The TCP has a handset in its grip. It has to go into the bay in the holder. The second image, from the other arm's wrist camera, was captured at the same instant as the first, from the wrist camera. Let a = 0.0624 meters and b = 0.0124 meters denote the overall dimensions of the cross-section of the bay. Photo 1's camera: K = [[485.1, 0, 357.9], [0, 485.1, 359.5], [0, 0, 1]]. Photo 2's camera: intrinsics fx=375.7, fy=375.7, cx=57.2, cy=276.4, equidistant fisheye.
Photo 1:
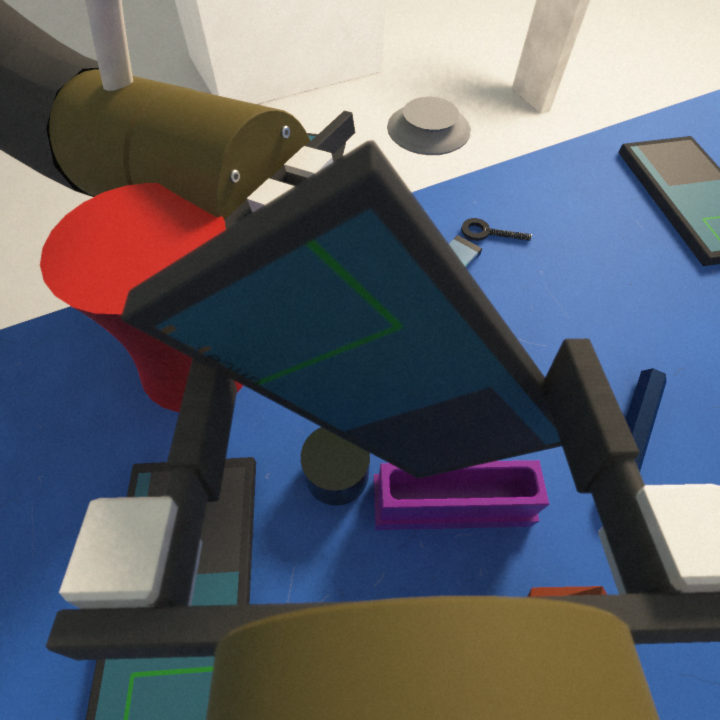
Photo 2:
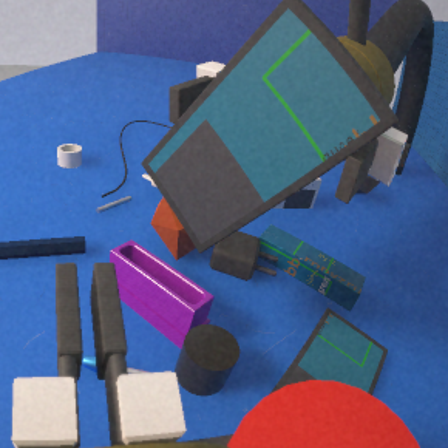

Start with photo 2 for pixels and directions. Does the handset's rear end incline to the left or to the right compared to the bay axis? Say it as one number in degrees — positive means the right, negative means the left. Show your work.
Leading end at (174, 205)
50 mm back along its center line: (234, 153)
If it were straight, that would be at (186, 115)
The difference has a component of 50.2 px to the right
At about 2.16 px/mm, that's 50.2 / 2.16 = 23.2 mm
Its rear end leans asin(23.2 / 50) = 28° that way, so its leading end points to the left
So: 28
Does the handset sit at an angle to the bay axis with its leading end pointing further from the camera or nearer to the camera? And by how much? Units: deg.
further, 22°
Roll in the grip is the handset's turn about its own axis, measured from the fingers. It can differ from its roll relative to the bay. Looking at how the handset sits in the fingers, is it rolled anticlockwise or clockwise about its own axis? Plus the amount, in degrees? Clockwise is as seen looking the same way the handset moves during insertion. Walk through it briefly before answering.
Across its leading end, its midline runs from (145, 162) to (203, 250)
Square in the fingers, that would run from (145, 162) to (203, 250)
So it's rolled about 0°
So: 0°
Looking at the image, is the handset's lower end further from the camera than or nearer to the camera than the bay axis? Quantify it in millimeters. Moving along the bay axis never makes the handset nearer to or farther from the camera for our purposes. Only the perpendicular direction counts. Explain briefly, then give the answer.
Photo 2: leading end at (174, 205), bay at (160, 271)
Photo 1: leading end at (490, 451), bay at (463, 483)
Let g be the gap along the axis, d the offset away from photo 2's camera, and s the offset to the right in photo 2
s ≈ 1.5 mm
In photo 2 it looks 36.3 mm out along the axis: 0.77 g + 0.63 d = 36.3
In photo 1 it looks 1.9 mm across the axis (right is positive): 0.96 d - 0.3 s = 1.9
Solving: g = 45.1 mm, d = 2.4 mm
So: further, 2.4 mm
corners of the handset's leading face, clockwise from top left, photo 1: (416, 459), (574, 420), (580, 441), (417, 477)
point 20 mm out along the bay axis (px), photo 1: (473, 467)
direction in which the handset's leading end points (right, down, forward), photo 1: [0.56, 0.43, 0.71]
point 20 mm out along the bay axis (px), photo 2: (165, 244)
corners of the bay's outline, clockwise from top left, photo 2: (117, 250), (131, 243), (206, 295), (193, 305)
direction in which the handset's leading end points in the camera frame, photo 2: [-0.30, 0.32, 0.90]
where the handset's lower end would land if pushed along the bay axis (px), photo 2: (163, 269)
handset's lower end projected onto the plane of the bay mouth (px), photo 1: (464, 490)
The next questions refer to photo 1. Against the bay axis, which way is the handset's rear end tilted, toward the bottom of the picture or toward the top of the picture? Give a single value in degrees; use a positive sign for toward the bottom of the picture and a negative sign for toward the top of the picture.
0
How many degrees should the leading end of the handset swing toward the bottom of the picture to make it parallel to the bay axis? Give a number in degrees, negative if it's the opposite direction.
0
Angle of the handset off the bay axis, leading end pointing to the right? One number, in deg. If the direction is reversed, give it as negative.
35
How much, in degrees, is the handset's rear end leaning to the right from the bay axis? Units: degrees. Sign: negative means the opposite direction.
-35
